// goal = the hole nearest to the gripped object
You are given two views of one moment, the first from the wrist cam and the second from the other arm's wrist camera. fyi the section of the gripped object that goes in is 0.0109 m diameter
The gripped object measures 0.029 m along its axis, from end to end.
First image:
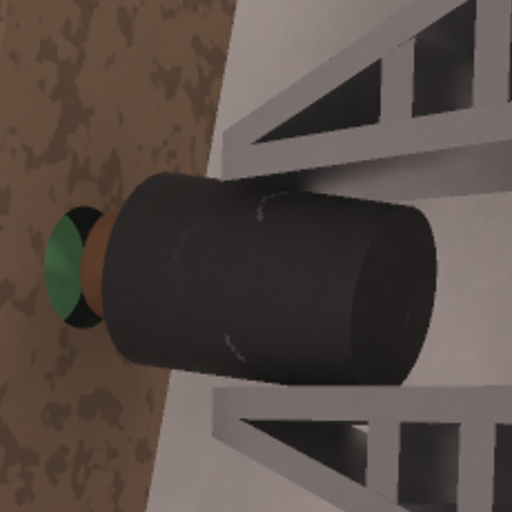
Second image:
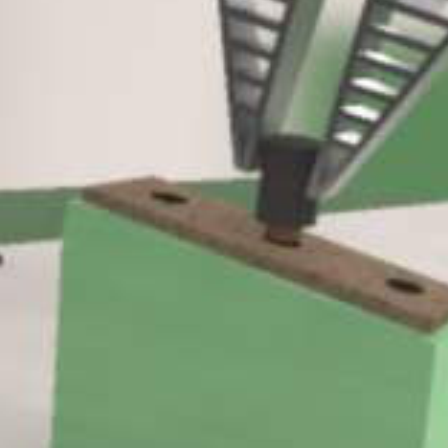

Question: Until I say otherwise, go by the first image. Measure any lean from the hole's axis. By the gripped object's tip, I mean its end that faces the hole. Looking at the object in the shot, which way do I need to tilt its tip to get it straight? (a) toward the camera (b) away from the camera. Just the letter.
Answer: b
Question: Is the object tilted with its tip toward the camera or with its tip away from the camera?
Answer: It's tilted 4° with its tip toward the camera.
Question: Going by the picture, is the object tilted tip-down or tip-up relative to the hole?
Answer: tip-up
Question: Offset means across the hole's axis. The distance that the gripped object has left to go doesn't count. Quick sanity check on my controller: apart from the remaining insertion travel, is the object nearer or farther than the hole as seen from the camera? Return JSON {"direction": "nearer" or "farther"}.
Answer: {"direction": "farther"}
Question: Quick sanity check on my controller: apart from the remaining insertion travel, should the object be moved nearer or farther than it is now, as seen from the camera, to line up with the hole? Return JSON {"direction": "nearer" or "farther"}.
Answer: {"direction": "nearer"}
